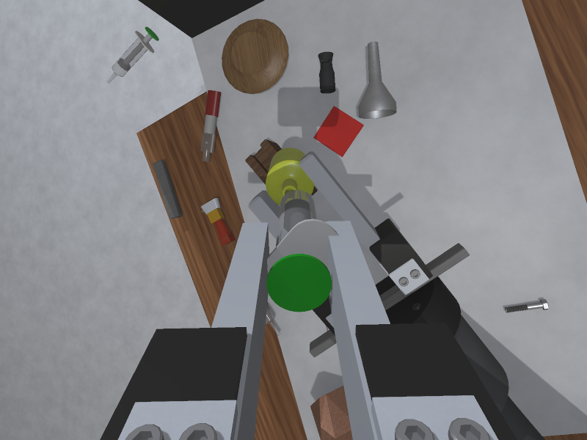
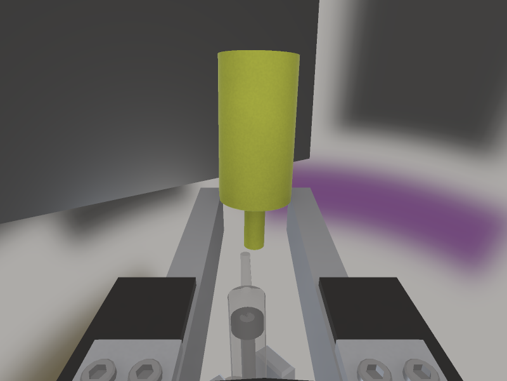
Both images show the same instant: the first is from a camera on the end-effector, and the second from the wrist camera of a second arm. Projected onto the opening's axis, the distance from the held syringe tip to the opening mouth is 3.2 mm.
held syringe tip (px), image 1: (297, 193)
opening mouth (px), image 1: (289, 193)
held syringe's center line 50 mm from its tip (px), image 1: (297, 229)
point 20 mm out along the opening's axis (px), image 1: (289, 203)
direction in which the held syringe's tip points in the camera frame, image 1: [0.00, -0.37, 0.93]
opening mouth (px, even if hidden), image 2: (253, 245)
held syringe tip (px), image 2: (245, 253)
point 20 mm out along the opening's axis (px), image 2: (252, 284)
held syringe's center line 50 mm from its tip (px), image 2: (248, 348)
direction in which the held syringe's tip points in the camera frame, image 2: [-0.02, -0.97, -0.26]
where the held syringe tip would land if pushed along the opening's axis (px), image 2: (245, 247)
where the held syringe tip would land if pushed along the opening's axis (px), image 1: (296, 191)
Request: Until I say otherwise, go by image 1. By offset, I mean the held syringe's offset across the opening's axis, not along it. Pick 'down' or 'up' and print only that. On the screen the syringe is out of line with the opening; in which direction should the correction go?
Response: down
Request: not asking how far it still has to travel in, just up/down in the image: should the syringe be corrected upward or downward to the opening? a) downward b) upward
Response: a
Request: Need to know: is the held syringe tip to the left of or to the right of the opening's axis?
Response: right
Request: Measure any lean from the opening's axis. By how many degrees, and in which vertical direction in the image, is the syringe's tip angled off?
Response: 3.4° up
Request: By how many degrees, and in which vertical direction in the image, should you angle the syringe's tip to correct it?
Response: 3.4° down
